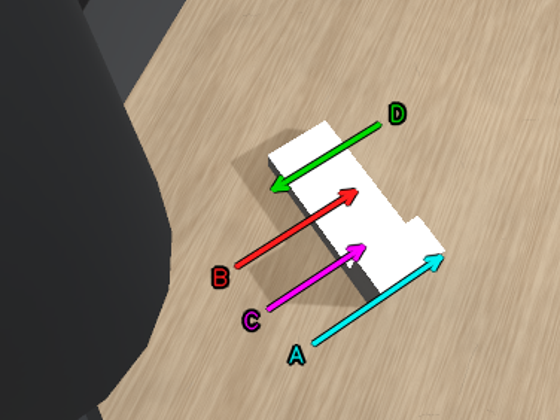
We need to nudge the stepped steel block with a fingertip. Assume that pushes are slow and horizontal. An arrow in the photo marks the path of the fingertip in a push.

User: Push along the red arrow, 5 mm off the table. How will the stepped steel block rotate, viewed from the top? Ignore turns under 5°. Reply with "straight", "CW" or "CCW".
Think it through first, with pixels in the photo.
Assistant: The push goes from [237, 266] to [354, 191].
In the photo, it goes mostly right.
The center of mass is at [358, 222]. Projected to the push's height, it's at [356, 226].
The push's line passes above the center of mass.
Pushing right, above the center of mass, turns it clockwise.
Answer: CW
